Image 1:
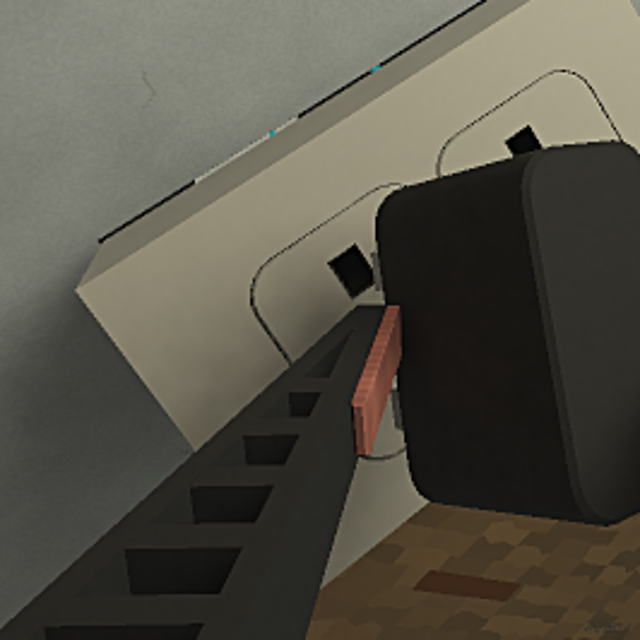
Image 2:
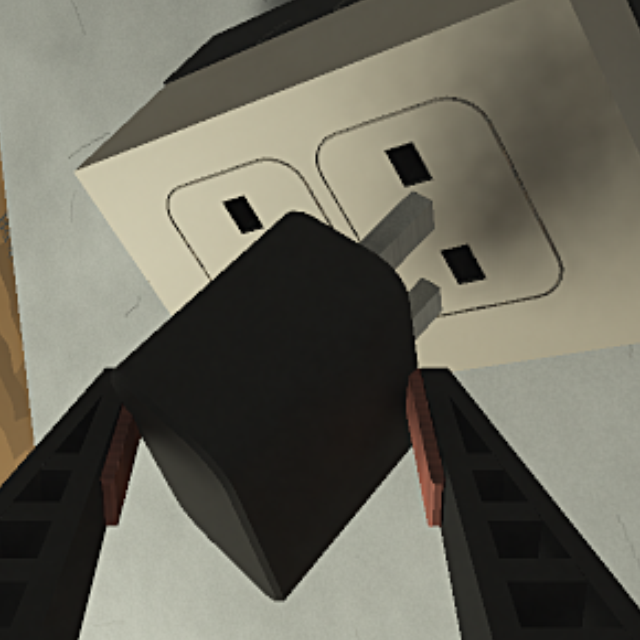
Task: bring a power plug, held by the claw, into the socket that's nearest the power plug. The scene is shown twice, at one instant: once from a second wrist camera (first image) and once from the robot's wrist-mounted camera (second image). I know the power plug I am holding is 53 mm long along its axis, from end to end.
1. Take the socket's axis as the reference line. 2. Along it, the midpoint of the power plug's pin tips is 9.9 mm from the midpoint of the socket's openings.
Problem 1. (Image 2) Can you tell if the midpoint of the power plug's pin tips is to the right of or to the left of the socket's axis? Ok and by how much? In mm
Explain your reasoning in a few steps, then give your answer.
Tip at (429,252), socket at (436,215)
Gap along the axis ≈ 9.9 mm
Pushed straight in, it lands at (442,218)
Its miss has a component of 6.4 px right
Scale that way ≈ 5.78 px/mm
Offset = 6.4 / 5.78 = 1.1 mm
Answer: 1.1 mm right
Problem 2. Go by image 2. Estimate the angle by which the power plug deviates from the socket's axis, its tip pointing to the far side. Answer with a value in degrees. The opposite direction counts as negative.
-20
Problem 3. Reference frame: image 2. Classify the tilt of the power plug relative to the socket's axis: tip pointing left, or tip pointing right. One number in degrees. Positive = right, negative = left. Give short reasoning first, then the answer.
Tip at (429,252)
50 mm back along its center line: (212,480)
If it were straight, that would be at (334,501)
The difference has a component of 128.2 px left
At about 7.76 px/mm, that's 128.2 / 7.76 = 16.5 mm
Its rear end leans asin(16.5 / 50) = 19° that way, so its tip points right
Answer: 19
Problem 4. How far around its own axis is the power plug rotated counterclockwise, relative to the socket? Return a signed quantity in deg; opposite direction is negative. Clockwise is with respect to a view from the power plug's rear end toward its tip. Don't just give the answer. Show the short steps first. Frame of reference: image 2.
Across its tip, its midline runs from (420,246) to (439,257)
Matched to the socket, that would run from (421,251) to (437,253)
So it's rolled about 29° clockwise
Answer: -29
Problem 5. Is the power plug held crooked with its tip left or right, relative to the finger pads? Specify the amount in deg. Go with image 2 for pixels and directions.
43° right
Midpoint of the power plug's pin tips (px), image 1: (391,337)
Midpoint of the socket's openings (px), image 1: (387,322)
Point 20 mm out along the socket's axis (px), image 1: (410,356)
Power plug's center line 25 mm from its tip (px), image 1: (484,329)
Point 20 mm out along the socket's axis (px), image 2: (408,287)
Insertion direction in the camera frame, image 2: [0.35, -0.47, 0.81]
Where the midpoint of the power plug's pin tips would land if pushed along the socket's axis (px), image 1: (381,321)
